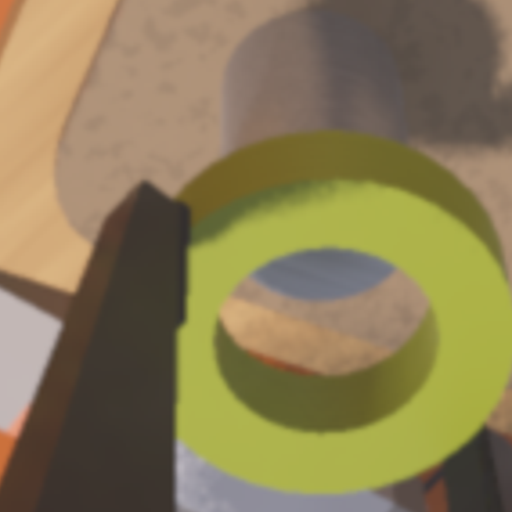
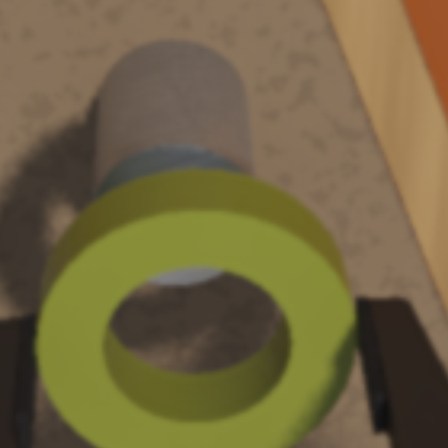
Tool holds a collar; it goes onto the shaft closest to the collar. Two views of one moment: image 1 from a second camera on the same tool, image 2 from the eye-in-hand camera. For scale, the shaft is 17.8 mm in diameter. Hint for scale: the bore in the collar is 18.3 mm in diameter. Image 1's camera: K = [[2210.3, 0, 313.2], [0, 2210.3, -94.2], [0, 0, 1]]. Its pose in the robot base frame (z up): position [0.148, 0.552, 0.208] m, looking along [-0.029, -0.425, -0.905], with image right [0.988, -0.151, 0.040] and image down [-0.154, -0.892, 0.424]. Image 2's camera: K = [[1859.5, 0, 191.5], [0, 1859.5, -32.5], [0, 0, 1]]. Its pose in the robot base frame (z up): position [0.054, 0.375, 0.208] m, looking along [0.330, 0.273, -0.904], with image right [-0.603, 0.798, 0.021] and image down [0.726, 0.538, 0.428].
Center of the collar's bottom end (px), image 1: x=323, y=286
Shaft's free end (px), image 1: x=321, y=219
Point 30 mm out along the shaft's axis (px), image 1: x=337, y=433
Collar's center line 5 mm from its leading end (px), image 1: x=325, y=322
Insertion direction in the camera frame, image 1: [-0.04, -0.42, 0.90]
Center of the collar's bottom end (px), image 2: x=195, y=299
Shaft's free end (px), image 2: x=175, y=215
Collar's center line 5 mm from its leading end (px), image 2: x=196, y=329
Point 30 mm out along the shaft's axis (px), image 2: x=179, y=394
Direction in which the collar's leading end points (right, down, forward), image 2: [-0.03, -0.42, 0.91]
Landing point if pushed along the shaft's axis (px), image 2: x=192, y=225
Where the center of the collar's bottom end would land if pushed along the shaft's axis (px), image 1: x=316, y=199
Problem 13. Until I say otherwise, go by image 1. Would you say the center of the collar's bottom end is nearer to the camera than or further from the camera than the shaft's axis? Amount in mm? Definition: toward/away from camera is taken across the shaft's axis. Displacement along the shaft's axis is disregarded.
Nearer, 2 mm
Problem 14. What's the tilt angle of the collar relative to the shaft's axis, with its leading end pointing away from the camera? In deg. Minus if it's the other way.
0.2
